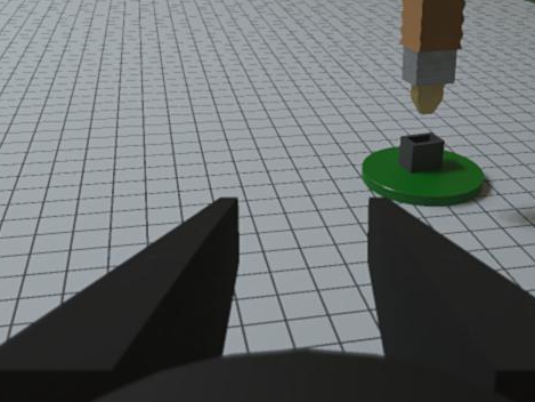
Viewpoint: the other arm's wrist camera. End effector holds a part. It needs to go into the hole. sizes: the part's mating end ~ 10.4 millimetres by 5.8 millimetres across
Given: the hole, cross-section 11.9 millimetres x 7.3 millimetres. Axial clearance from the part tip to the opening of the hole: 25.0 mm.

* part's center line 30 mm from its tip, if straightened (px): [434, 33]

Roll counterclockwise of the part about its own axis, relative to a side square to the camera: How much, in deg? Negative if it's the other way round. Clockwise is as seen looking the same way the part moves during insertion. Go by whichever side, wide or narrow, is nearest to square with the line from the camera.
+28
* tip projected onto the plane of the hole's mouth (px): [419, 174]
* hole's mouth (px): [422, 138]
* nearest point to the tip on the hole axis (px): [428, 84]
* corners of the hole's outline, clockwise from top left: [406, 137], [430, 134], [438, 140], [415, 143]
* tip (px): [425, 113]

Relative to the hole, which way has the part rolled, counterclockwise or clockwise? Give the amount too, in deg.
clockwise, 5°
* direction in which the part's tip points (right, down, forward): [0.00, 0.94, 0.35]

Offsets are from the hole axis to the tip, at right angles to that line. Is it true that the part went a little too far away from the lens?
No

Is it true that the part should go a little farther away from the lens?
Yes
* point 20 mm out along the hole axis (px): [427, 95]
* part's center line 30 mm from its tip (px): [431, 32]
